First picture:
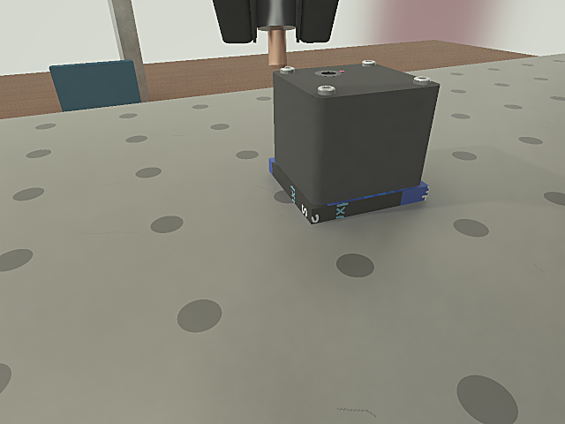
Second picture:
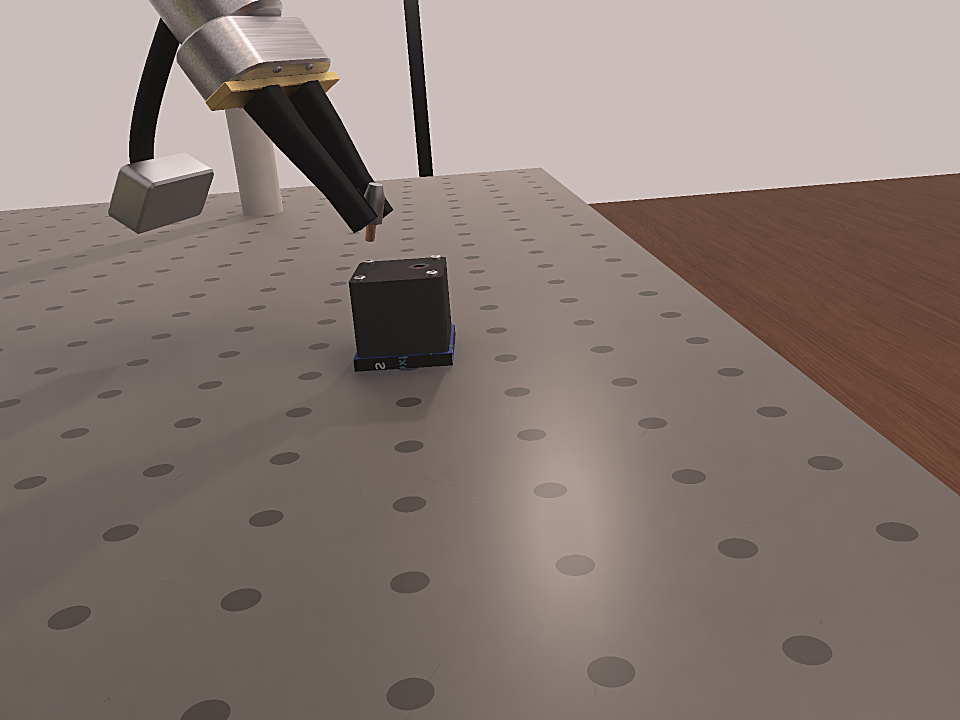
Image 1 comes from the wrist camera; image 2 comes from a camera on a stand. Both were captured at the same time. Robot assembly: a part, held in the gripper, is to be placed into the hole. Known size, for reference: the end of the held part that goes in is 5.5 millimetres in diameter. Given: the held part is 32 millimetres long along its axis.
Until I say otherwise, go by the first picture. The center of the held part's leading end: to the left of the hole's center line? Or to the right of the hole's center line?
Left
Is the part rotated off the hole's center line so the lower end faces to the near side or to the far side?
Near side
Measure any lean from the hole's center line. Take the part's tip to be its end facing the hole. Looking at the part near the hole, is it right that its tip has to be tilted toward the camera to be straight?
No
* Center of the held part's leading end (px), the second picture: [369, 241]
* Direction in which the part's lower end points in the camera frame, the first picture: [0.03, 0.95, 0.31]
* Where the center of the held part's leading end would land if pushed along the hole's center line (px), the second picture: [371, 257]
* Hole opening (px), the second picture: [419, 266]
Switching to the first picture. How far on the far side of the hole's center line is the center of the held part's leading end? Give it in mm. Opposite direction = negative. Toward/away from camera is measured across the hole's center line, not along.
-39
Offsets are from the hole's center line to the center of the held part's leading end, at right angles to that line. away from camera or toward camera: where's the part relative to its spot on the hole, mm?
toward camera, 39 mm
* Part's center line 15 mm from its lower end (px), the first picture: [276, 13]
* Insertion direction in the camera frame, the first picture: [0.01, 0.86, 0.52]
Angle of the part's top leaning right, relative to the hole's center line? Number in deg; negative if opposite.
-2
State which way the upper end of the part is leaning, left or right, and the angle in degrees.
Left, 2 degrees
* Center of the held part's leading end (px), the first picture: [278, 68]
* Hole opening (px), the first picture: [328, 73]
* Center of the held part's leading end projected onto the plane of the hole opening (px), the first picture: [278, 98]
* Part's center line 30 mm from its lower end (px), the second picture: [375, 188]
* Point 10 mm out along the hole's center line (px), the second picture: [417, 247]
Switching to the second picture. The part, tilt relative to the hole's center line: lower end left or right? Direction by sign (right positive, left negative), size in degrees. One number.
-12
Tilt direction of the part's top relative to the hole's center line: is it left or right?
Right
